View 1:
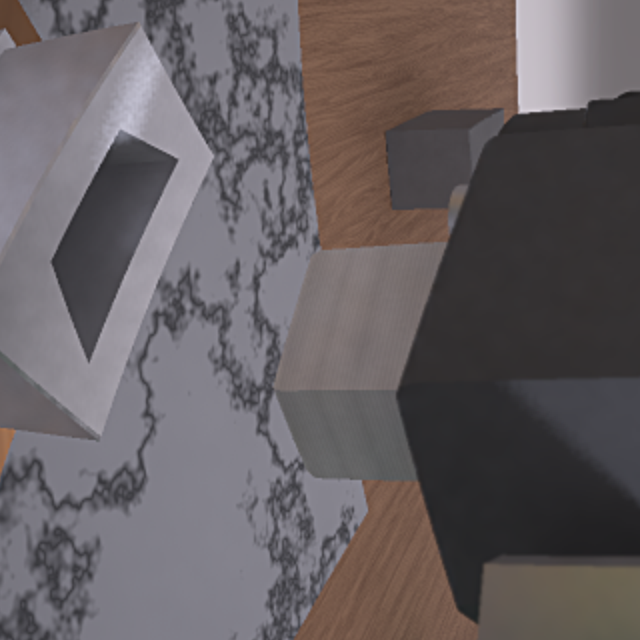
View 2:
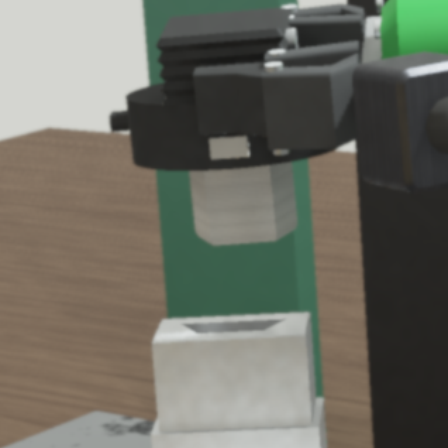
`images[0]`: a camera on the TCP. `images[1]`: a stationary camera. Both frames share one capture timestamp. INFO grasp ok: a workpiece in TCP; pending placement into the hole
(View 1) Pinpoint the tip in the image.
[312, 343]
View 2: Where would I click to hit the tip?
[245, 237]
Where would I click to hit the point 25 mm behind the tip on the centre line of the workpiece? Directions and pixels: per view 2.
[236, 150]
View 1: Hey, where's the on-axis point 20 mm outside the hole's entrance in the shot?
[253, 218]
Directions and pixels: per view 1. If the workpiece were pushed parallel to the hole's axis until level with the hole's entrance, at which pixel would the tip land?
[173, 337]
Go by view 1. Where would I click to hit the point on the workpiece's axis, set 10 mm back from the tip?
[388, 340]
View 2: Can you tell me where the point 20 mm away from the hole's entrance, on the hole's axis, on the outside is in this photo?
[226, 255]
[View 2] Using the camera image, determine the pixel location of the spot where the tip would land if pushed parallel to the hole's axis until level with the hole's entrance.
[250, 309]
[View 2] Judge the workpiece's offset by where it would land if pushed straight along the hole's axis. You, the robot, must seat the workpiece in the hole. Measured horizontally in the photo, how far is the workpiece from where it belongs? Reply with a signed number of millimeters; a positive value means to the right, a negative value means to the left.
+5 mm
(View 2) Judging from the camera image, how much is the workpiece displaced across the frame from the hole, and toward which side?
5 mm toward the right
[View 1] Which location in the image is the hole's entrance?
[110, 223]
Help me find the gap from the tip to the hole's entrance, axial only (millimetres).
21 mm
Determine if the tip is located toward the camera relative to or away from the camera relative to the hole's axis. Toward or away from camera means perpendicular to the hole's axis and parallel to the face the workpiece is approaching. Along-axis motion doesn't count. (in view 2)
away
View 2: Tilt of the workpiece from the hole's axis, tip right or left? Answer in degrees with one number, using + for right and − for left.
2
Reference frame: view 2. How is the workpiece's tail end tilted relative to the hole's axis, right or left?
left
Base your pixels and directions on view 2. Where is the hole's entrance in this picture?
[232, 326]
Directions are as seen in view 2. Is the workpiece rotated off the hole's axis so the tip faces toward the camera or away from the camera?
away
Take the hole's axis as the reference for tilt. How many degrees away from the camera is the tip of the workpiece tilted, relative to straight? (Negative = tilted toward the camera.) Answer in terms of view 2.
4°
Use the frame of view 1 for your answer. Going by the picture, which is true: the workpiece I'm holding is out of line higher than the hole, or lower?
lower
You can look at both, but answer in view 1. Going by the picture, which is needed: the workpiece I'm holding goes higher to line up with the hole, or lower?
higher
